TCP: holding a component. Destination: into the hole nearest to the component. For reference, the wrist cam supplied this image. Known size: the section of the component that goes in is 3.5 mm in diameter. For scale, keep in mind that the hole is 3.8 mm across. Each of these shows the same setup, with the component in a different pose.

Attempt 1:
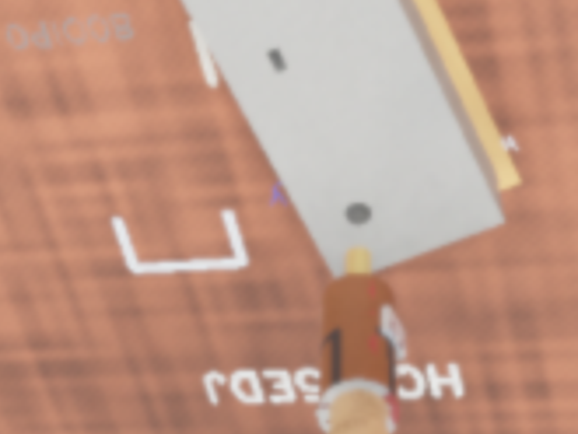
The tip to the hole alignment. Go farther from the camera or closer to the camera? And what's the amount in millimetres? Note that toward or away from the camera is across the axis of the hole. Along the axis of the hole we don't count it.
0.0 mm
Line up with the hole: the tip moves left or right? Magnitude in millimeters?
0.0 mm
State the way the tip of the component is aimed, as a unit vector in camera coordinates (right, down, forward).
[0.00, -0.46, 0.89]

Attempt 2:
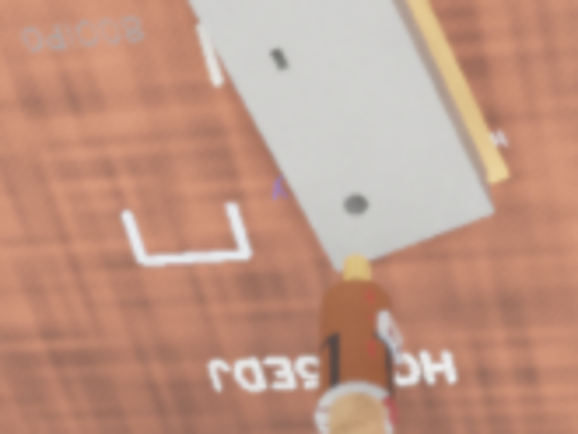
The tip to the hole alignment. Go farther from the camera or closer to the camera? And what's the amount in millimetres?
Farther, 4.4 mm
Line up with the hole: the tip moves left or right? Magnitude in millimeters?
Right, 0.1 mm
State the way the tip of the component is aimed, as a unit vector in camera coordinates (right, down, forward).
[-0.01, -0.44, 0.90]

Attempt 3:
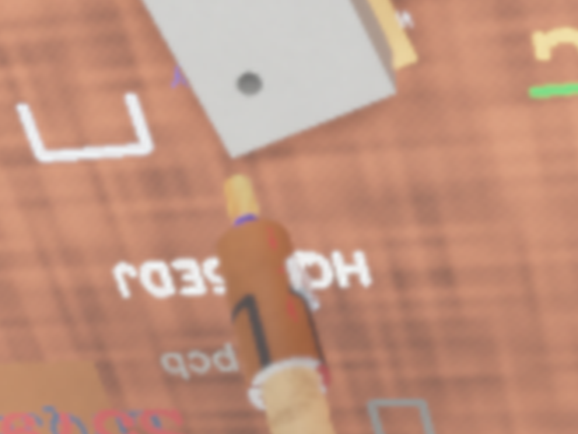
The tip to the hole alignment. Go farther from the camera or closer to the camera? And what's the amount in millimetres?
Closer, 2.9 mm
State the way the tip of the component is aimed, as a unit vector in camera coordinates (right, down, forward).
[-0.24, -0.66, 0.71]

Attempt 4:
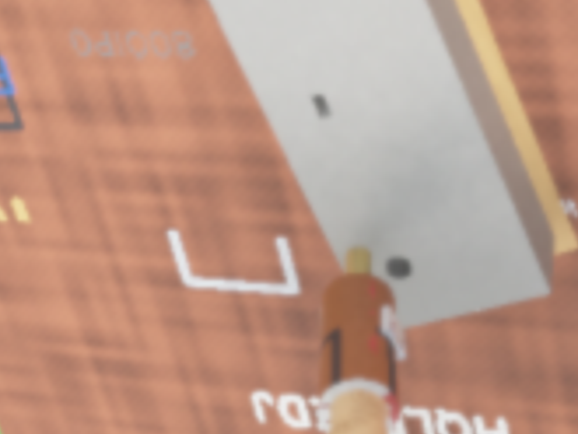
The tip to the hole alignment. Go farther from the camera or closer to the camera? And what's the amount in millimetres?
Farther, 0.6 mm
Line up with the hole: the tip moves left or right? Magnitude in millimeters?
Right, 5.6 mm
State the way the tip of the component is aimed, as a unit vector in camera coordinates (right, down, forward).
[0.00, -0.46, 0.89]

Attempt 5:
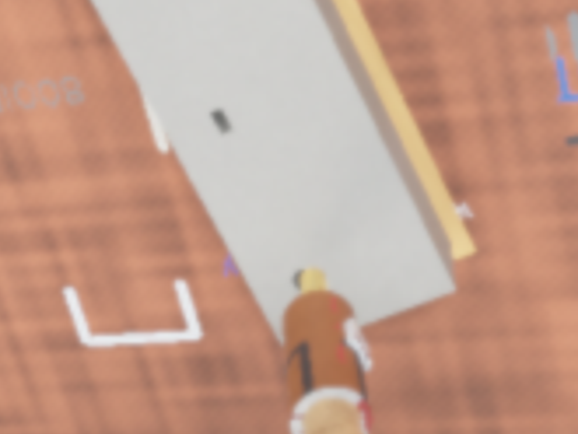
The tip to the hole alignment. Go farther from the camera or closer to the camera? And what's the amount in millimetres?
Farther, 2.2 mm
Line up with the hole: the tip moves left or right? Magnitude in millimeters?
Left, 0.9 mm
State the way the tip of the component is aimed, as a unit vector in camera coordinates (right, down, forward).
[-0.09, -0.40, 0.91]

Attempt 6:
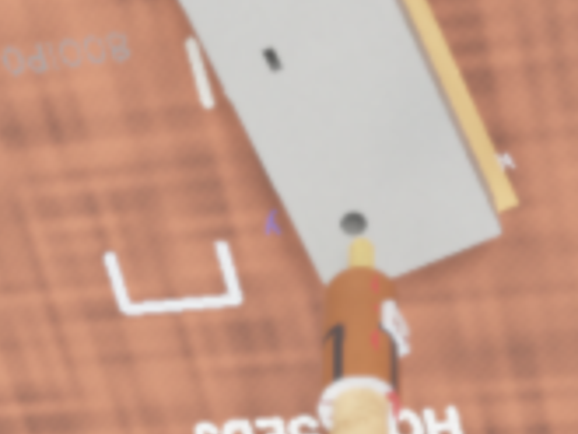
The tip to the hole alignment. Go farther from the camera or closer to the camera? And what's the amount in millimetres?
0.0 mm
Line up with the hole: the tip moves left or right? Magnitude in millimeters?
Left, 1.1 mm
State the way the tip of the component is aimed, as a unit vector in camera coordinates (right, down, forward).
[0.01, -0.49, 0.87]

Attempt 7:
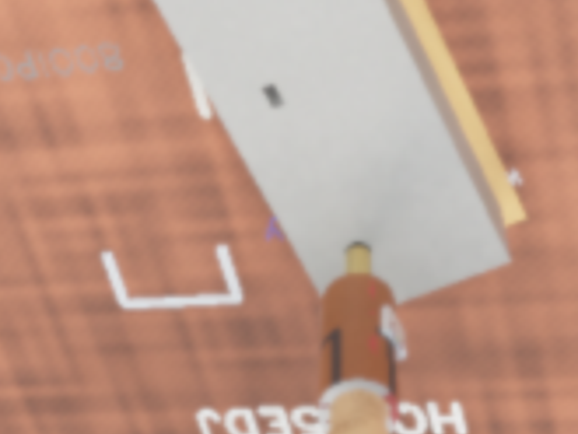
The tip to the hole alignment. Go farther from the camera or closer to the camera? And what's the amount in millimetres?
0.0 mm
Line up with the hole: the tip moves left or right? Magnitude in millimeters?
0.0 mm
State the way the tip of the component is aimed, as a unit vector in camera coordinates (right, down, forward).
[0.00, -0.46, 0.89]

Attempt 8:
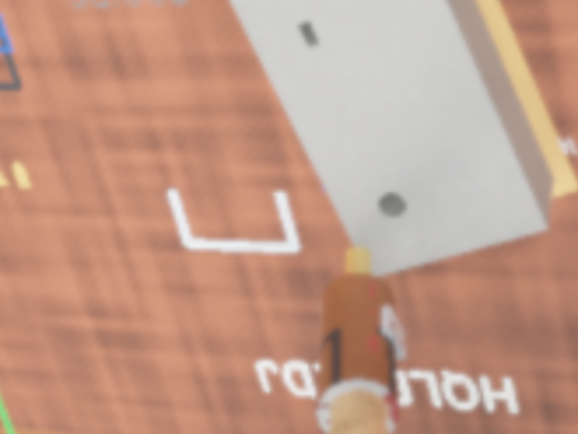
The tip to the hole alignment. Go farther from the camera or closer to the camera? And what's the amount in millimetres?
Closer, 8.8 mm
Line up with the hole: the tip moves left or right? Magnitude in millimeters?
Right, 2.2 mm
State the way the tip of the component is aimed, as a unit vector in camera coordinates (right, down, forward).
[0.00, -0.46, 0.89]
